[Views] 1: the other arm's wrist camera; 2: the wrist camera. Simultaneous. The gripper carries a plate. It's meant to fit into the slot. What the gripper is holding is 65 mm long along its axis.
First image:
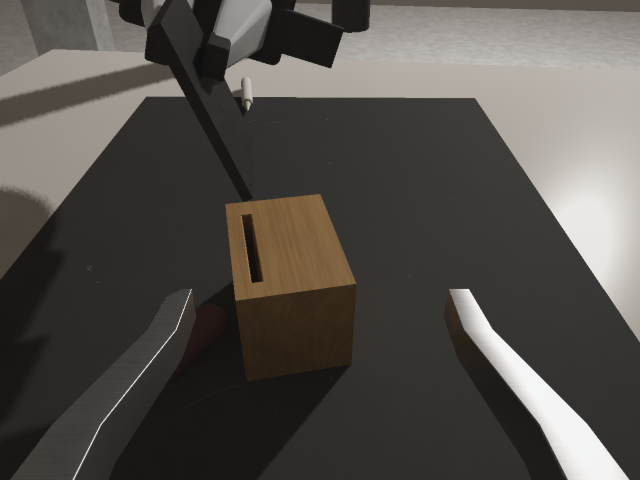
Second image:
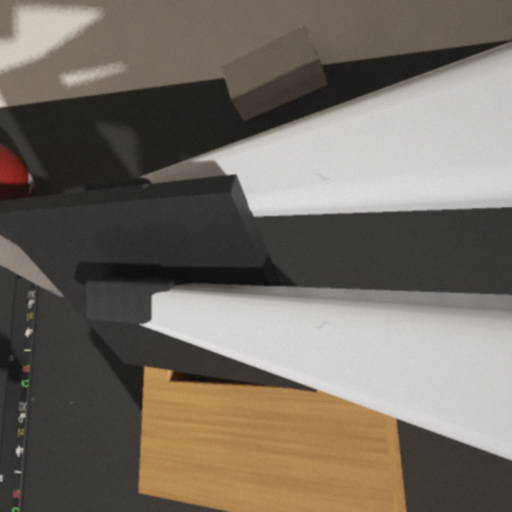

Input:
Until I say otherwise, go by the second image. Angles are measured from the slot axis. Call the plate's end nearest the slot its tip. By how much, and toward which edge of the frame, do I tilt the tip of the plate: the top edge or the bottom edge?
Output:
18.5° toward the top edge
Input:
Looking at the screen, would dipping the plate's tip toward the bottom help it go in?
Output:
No
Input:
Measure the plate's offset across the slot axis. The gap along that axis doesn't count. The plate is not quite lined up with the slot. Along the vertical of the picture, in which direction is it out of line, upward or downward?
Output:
Downward
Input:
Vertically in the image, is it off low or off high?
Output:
Low
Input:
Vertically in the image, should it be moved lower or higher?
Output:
Higher
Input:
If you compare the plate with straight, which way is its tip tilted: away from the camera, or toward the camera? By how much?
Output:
Toward the camera, 5.9 degrees
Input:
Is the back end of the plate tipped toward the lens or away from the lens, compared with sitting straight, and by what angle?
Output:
Away from the lens, 5.9°
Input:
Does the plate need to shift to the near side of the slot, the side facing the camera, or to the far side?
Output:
far
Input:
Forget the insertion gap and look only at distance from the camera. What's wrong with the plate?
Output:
Too close to the camera.
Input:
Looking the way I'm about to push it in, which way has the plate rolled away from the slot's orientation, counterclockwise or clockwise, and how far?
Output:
Clockwise, 6.2°.
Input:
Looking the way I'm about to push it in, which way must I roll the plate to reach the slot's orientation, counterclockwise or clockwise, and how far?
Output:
Counterclockwise, 6.2°.
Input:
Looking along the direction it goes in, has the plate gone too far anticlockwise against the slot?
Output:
No
